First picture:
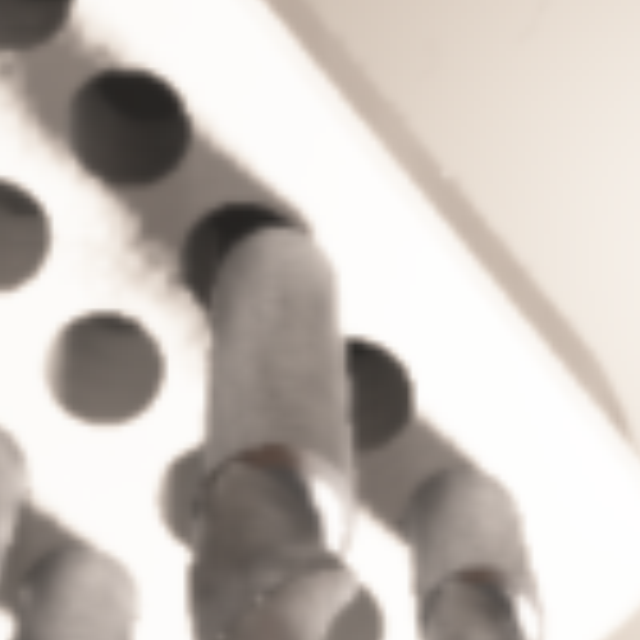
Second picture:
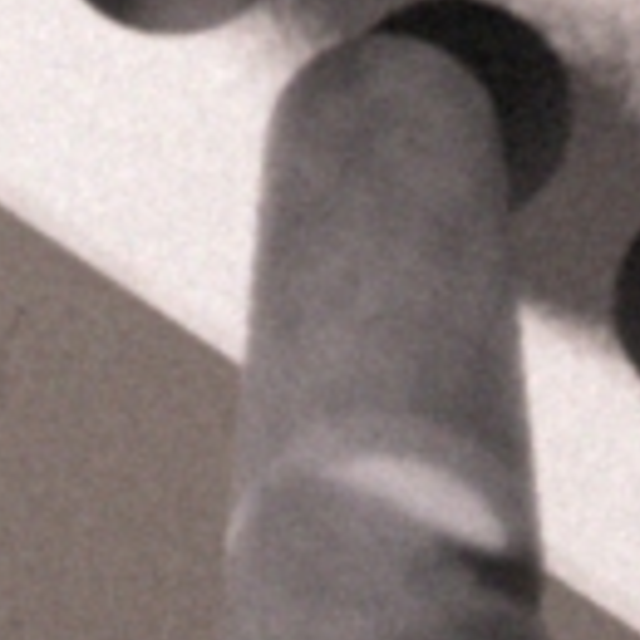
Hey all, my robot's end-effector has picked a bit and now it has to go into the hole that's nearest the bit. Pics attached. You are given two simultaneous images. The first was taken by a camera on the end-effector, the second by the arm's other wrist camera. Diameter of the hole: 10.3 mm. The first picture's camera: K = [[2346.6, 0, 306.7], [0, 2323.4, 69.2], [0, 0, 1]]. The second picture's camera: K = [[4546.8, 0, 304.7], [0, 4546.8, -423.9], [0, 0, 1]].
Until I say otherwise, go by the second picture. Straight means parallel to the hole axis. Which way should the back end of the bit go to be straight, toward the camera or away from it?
Away from the camera, by 2°.
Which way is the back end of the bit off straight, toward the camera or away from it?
Toward the camera, by 2°.
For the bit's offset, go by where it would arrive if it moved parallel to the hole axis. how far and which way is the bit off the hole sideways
3.1 mm left
